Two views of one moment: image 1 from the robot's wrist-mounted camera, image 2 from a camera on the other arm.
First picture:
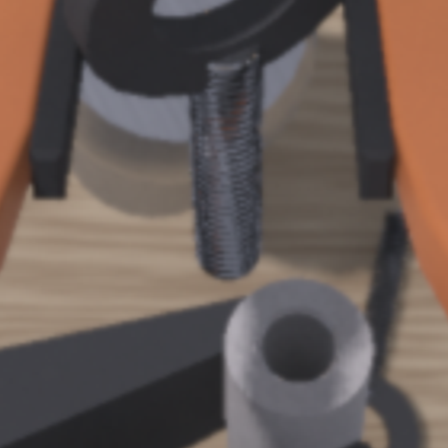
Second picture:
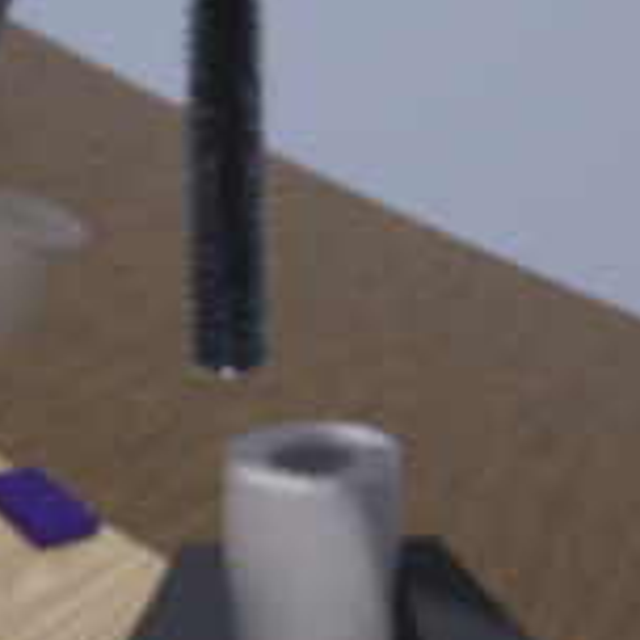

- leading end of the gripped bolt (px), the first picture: x=228, y=252
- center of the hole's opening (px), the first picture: x=298, y=345
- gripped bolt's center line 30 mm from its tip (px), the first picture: x=224, y=50
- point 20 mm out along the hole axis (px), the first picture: x=304, y=230
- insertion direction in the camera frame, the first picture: [0.00, 0.70, 0.71]
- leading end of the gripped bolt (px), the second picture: x=227, y=364
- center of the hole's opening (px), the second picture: x=312, y=454
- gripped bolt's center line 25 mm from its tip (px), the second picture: x=224, y=25
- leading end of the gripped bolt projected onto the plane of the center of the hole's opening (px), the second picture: x=228, y=477
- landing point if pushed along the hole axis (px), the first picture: x=228, y=303
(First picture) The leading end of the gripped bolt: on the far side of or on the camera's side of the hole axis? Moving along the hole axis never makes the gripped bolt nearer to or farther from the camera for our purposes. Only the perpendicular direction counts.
far side
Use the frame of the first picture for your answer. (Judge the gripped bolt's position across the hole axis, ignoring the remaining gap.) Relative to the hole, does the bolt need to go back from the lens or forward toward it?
Forward toward the lens, 4.0 mm.
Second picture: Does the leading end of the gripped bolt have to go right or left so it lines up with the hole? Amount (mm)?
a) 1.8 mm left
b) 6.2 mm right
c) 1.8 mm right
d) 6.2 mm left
b
